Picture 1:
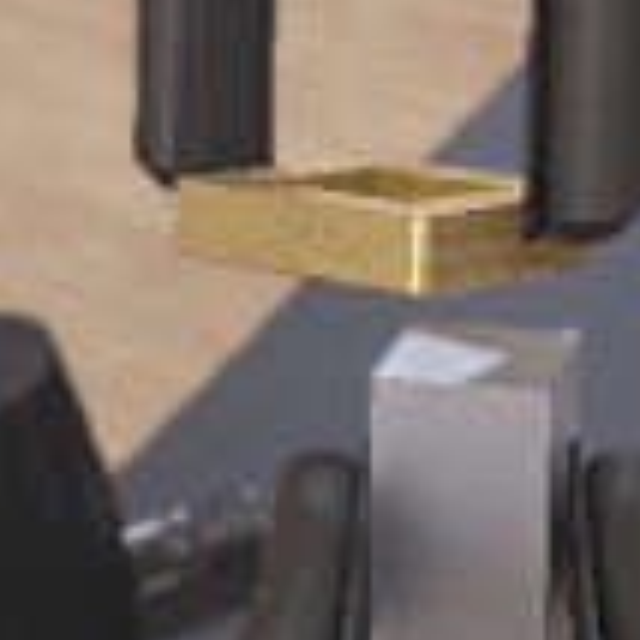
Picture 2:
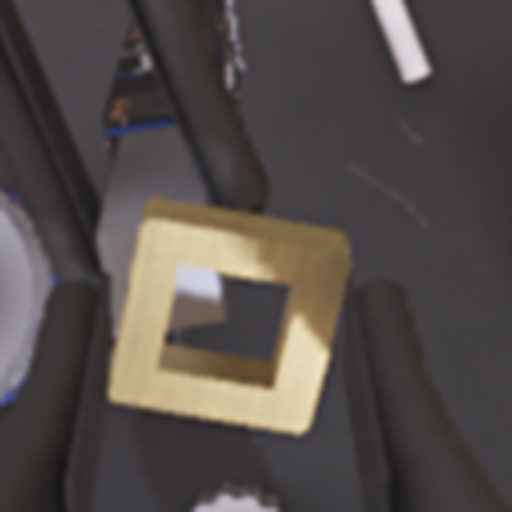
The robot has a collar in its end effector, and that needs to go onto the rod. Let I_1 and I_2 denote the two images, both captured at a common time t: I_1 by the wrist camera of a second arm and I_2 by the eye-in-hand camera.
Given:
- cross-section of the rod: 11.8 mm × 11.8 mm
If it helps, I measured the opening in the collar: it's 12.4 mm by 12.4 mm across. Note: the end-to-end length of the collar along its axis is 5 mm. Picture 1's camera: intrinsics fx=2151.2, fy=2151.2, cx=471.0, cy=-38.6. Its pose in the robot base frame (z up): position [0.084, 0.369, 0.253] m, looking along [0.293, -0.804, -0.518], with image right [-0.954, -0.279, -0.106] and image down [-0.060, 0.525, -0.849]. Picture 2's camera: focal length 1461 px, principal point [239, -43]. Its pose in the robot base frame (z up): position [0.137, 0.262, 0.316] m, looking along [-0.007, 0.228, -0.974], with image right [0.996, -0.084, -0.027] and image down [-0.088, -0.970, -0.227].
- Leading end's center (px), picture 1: [385, 258]
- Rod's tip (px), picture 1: [479, 353]
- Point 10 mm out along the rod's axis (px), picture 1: [481, 210]
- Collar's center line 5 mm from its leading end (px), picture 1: [389, 185]
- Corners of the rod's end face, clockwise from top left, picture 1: [415, 319], [579, 333], [549, 391], [372, 375]
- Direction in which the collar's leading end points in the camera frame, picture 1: [-0.05, 1.00, 0.03]
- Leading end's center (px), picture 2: [227, 302]
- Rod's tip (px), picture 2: [161, 278]
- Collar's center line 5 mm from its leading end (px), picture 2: [227, 328]
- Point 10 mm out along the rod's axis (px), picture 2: [156, 317]
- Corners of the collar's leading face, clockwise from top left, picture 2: [147, 194], [348, 231], [303, 404], [108, 370]
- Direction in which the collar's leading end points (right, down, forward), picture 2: [-0.02, -0.30, 0.95]
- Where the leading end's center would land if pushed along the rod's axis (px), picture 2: [227, 280]
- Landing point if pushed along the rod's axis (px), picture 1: [384, 338]
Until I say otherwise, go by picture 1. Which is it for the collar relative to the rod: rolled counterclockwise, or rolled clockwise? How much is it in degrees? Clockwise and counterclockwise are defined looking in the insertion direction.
Clockwise, 22 degrees
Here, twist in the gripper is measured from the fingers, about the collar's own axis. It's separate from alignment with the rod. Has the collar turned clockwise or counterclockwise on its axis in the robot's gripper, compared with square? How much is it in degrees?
Clockwise, 12 degrees
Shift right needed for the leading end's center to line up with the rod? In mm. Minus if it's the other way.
+6
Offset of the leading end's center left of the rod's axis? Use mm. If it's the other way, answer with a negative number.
+6
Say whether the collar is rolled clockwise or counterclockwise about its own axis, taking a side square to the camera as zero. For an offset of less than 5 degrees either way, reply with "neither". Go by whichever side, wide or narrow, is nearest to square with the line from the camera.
Clockwise
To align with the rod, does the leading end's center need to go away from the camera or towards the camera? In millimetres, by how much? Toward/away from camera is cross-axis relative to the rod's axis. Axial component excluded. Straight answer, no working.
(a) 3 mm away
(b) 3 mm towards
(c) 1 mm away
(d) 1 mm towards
b
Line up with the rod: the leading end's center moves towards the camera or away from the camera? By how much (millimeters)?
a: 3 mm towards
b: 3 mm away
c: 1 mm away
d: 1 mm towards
a
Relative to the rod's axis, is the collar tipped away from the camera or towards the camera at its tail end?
Away
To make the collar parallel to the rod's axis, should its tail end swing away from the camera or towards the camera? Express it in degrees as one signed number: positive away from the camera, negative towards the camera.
-7
